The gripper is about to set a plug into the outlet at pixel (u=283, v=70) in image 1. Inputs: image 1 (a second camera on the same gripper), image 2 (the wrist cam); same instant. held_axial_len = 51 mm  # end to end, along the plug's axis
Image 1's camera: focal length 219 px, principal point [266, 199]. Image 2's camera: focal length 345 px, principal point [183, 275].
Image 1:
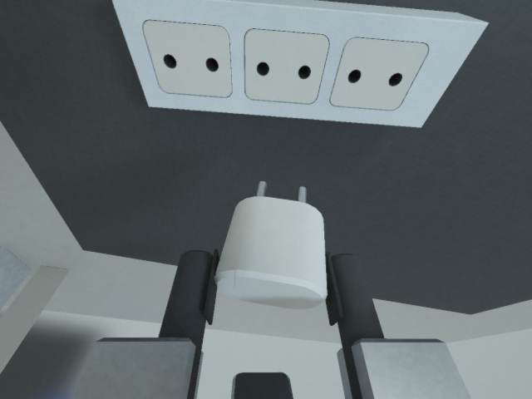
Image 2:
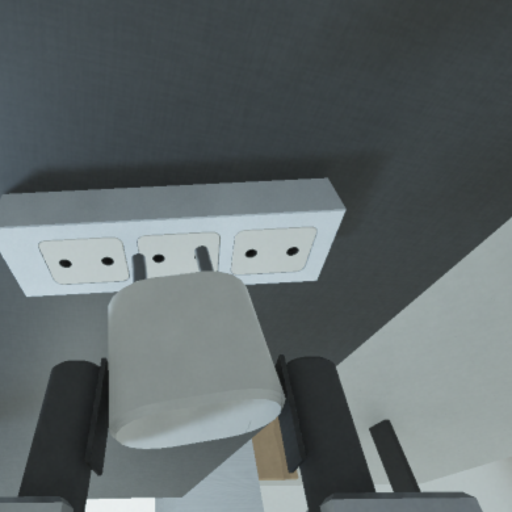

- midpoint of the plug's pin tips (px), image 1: [282, 186]
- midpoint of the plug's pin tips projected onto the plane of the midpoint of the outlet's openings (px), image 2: [167, 185]
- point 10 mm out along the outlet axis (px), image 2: [180, 273]
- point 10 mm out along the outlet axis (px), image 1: [284, 79]
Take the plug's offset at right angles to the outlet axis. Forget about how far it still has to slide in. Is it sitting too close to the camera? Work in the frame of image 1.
No
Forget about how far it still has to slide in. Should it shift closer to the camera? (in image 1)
Yes
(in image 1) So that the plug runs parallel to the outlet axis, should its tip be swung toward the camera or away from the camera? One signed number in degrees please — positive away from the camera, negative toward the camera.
-1
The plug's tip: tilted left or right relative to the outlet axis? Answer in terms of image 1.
right
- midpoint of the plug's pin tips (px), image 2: [169, 253]
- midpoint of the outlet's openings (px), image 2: [179, 257]
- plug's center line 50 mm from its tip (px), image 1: [268, 292]
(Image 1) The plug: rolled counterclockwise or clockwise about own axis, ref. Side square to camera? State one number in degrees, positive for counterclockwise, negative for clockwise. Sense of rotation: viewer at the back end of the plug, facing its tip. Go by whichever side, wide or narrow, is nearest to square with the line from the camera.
-1
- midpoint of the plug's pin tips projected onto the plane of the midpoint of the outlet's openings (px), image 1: [281, 143]
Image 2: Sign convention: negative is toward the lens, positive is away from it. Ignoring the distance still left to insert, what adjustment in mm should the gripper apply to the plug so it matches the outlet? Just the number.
38.5
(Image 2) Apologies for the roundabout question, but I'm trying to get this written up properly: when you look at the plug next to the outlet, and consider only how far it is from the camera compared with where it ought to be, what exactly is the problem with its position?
It's too close to the camera
